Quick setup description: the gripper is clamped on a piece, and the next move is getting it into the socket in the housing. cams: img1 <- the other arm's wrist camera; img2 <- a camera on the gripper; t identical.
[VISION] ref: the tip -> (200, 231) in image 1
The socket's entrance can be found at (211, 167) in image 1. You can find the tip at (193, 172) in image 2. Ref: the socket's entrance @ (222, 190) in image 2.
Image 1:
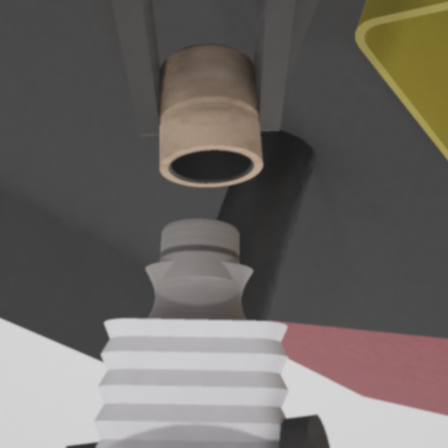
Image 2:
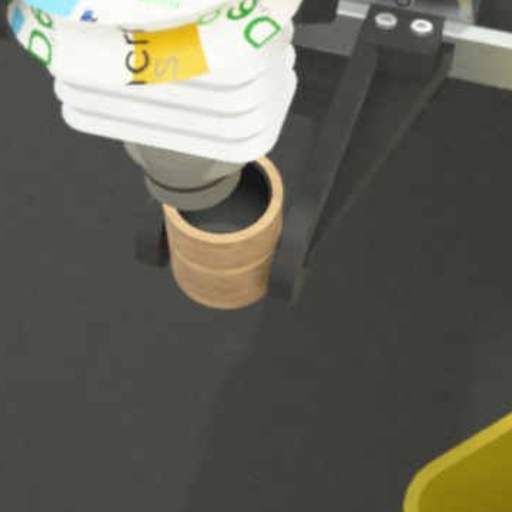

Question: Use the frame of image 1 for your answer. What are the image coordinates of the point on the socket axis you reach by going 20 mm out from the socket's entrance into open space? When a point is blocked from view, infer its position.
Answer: (215, 266)
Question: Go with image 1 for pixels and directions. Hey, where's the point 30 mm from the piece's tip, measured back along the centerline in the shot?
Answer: (194, 394)
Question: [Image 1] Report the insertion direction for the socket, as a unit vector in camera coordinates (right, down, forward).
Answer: [-0.05, -0.89, 0.45]
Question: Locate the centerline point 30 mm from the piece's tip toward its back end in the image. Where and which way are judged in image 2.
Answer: (168, 41)
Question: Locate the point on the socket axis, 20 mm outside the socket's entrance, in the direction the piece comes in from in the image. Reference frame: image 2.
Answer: (217, 118)
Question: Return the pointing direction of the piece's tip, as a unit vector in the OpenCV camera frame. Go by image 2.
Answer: [0.13, 0.68, 0.72]
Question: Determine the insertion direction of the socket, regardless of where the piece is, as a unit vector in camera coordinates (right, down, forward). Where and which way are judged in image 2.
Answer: [0.07, 0.66, 0.75]
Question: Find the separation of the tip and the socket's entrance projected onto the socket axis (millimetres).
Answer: 11 mm
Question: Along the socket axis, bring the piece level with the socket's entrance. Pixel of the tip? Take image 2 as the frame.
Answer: (197, 212)
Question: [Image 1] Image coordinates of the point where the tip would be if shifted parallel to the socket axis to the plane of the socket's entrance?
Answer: (199, 178)
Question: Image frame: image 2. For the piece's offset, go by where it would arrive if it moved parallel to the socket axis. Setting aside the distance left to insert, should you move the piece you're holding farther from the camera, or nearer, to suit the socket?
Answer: Farther
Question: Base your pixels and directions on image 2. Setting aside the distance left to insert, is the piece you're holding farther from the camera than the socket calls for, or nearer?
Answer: Nearer
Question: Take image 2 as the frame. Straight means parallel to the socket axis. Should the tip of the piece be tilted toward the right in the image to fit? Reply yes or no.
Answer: no
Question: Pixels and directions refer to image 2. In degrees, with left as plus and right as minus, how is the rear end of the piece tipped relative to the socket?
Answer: +3.2°
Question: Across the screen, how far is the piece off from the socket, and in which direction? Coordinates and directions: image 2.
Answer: 4 mm to the left
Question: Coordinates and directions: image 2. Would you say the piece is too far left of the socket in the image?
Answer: Yes
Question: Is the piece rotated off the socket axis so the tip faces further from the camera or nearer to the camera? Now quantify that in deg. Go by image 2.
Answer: Nearer, 2.3°
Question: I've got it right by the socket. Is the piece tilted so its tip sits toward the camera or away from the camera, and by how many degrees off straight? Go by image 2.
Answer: Tip toward the camera, 2.3°
